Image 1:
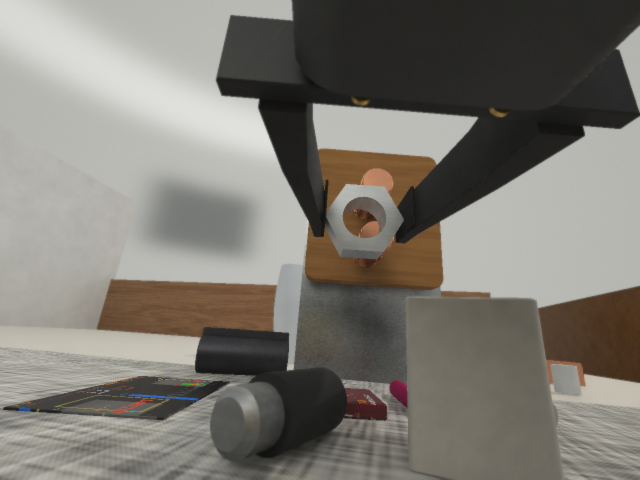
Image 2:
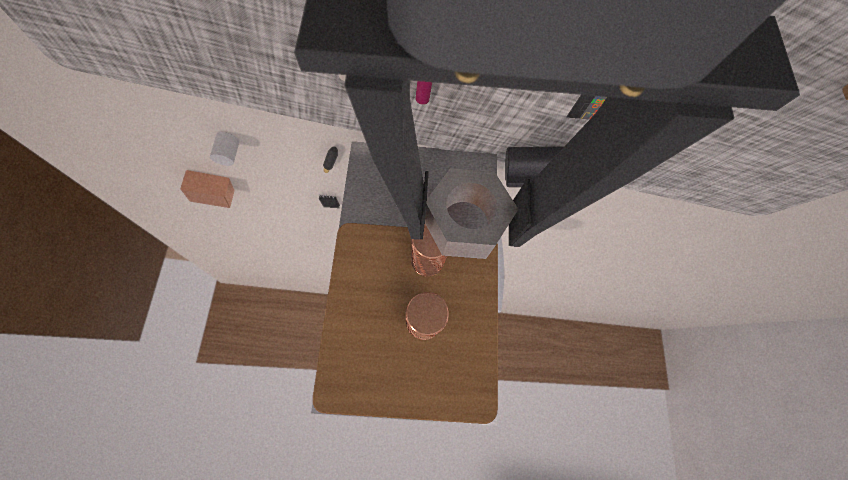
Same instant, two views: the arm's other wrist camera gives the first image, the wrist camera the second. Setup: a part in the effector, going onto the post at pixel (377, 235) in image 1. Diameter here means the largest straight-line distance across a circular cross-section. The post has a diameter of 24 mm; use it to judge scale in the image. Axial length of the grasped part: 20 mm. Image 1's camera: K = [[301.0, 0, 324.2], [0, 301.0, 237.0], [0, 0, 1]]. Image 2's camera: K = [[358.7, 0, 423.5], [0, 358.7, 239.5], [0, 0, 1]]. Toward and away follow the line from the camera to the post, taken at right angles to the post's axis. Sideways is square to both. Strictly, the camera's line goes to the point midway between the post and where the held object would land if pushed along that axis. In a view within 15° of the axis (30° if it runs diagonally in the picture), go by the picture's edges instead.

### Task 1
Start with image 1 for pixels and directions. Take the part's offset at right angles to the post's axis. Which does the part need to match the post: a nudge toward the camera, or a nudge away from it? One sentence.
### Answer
It needs a nudge away from the camera.
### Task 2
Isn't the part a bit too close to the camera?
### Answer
Yes
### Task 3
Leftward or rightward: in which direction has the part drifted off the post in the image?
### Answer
Leftward
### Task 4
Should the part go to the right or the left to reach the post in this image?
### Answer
The right
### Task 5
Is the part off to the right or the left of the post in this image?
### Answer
The left
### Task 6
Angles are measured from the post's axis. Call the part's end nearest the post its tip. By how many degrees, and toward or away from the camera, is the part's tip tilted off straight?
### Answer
3 degrees, away from the camera.
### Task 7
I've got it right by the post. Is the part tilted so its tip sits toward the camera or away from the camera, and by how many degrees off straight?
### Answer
Tip away from the camera, 3°
